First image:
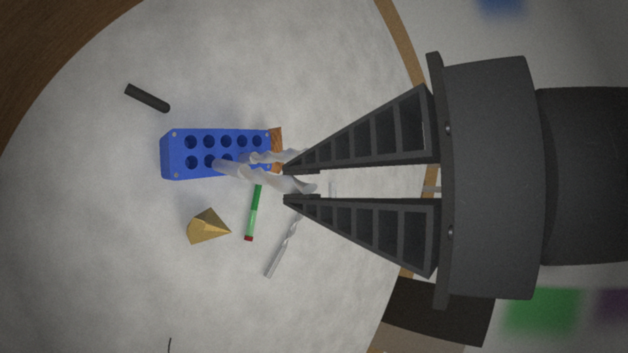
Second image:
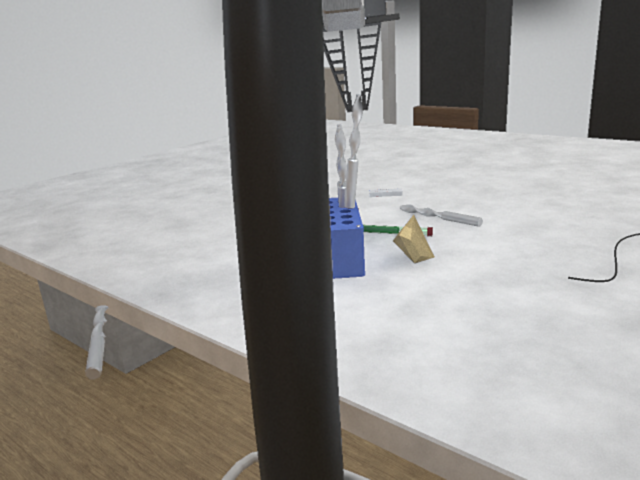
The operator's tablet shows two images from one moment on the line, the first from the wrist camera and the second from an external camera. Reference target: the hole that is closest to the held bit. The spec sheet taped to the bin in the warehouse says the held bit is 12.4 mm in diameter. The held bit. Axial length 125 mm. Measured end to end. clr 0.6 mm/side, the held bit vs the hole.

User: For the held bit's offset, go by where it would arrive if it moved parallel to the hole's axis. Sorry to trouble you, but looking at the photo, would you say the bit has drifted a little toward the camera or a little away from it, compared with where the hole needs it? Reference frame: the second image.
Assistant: away
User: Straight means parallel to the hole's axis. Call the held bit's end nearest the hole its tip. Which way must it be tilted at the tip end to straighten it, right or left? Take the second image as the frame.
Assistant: right
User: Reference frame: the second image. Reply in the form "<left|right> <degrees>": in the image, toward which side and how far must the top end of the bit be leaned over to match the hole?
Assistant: left 7
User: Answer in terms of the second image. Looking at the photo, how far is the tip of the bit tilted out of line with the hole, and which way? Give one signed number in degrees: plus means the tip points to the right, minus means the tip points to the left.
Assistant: -7°
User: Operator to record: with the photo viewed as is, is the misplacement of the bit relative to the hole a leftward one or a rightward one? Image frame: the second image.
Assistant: Rightward
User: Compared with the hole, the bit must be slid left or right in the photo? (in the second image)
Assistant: Left
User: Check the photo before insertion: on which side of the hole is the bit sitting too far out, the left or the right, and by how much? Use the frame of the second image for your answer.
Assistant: The right, 3.7 mm
